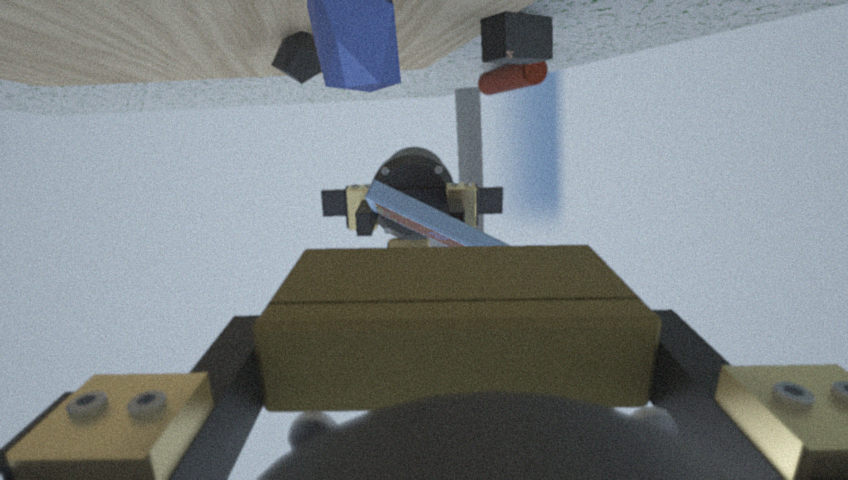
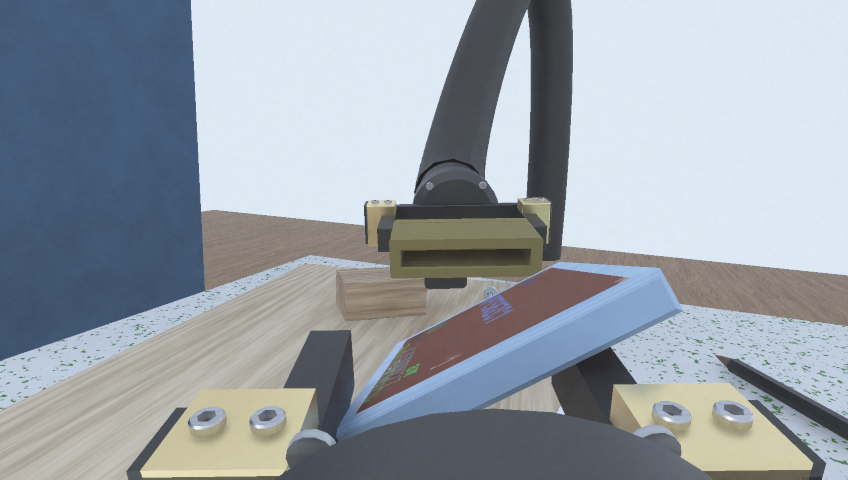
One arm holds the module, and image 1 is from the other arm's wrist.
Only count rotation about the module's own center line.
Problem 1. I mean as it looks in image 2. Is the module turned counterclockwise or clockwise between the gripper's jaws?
counterclockwise
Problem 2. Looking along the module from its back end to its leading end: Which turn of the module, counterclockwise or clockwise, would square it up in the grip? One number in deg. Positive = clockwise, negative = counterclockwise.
26
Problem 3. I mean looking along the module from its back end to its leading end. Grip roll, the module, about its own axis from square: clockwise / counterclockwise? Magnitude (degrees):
counterclockwise, 26°
